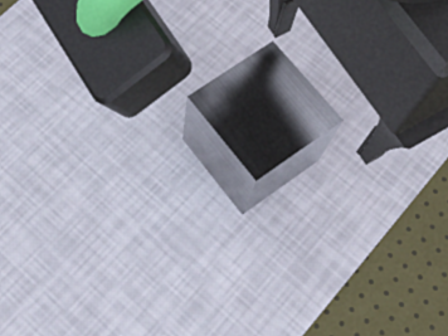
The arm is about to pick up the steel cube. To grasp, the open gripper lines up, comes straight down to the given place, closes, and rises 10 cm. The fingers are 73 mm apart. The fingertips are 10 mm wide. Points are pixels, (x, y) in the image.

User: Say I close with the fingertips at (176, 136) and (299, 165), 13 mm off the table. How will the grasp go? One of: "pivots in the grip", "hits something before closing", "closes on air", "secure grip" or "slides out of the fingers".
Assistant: hits something before closing
